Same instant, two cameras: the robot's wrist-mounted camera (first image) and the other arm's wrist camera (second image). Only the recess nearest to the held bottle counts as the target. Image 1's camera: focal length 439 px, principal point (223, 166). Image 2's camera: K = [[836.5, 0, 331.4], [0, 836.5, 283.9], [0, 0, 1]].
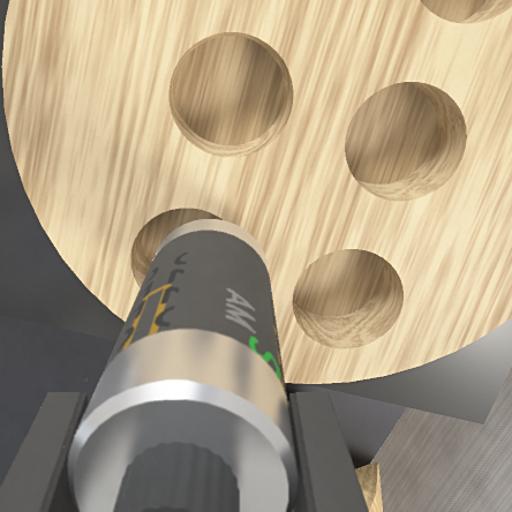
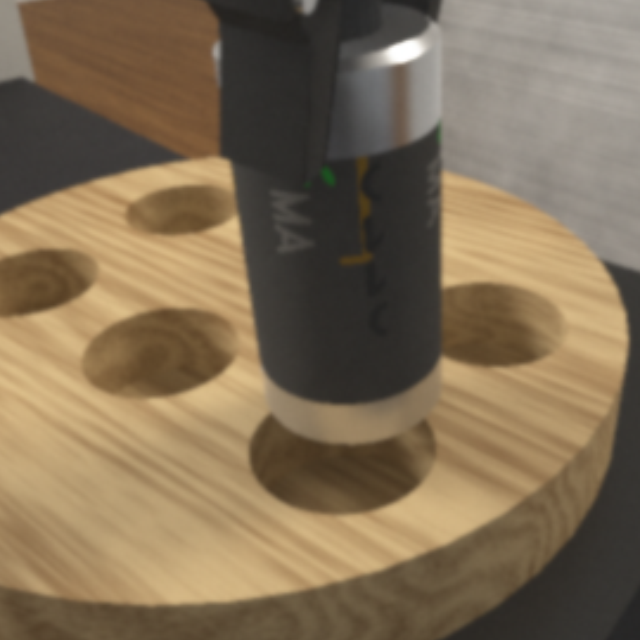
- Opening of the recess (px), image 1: (187, 261)
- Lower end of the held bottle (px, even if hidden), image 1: (210, 271)
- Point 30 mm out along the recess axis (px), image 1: (180, 300)
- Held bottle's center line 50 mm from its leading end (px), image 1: (199, 354)
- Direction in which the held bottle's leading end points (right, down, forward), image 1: [0.03, -0.22, 0.97]
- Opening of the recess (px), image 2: (342, 445)
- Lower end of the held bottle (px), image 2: (353, 388)
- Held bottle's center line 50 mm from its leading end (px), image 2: (339, 211)
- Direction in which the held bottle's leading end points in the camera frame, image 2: [0.07, 0.84, 0.53]
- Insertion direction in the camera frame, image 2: [0.05, 0.86, 0.51]
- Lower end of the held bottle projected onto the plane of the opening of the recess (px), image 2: (354, 420)
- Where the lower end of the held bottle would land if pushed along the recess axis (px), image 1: (211, 259)
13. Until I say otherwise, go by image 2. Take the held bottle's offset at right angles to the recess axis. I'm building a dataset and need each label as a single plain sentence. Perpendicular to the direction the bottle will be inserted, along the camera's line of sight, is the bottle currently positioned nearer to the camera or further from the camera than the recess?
It is positioned further from the camera.
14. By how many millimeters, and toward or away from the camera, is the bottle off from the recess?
9.2 mm away from the camera.
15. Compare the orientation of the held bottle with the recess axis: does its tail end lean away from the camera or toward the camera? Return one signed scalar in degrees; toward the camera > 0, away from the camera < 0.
1
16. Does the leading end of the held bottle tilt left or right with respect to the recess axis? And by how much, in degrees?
Right, 2 degrees
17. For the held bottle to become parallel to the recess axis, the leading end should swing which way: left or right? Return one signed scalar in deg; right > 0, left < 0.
-2
